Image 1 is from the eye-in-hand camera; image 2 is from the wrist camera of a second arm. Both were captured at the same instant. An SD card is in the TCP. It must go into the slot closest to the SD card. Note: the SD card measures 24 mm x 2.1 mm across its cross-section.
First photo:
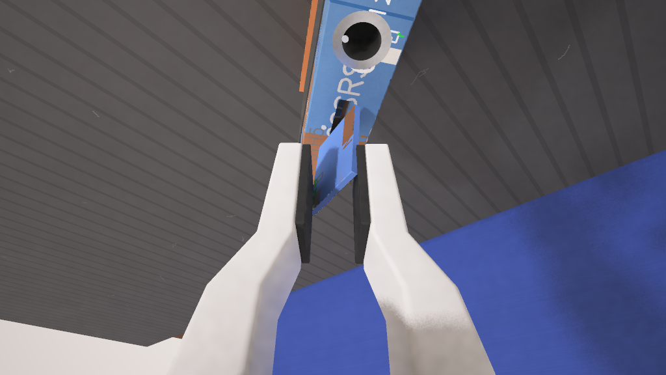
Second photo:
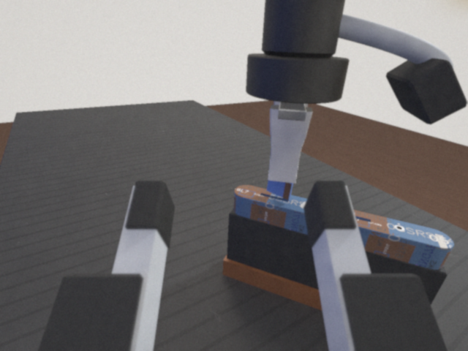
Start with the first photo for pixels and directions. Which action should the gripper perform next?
Tilt the SD card's back end 4.1° right and 2.1° to the far side, pivoting on its leading end. Roll it 20.2° counterclockwise, as seen from its back end. Shift the SD card 2.9 mm to the far side. Then guide it straight in.
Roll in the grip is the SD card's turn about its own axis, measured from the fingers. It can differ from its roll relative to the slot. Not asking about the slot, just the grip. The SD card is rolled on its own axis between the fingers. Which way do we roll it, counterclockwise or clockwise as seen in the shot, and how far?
Counterclockwise, 31.8°
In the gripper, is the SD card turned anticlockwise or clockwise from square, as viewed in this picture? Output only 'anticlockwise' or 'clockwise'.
clockwise
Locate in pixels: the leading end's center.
(338, 128)
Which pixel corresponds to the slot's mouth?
(337, 129)
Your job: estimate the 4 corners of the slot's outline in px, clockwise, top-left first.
(338, 99), (351, 101), (335, 154), (324, 152)
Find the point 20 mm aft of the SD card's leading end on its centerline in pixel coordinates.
(334, 167)
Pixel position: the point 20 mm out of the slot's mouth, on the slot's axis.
(337, 168)
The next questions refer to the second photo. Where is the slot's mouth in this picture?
(274, 197)
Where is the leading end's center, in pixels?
(277, 195)
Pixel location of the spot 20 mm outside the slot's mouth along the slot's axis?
(276, 177)
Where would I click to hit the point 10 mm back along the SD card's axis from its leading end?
(279, 185)
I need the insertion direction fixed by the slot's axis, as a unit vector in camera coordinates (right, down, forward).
[-0.05, 0.89, 0.45]
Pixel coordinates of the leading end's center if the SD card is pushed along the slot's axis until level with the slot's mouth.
(277, 198)
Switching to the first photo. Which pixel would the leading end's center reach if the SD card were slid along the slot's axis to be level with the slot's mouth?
(338, 123)
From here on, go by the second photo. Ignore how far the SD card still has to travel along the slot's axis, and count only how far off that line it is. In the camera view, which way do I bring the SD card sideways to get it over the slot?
To the left
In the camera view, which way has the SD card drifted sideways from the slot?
To the right
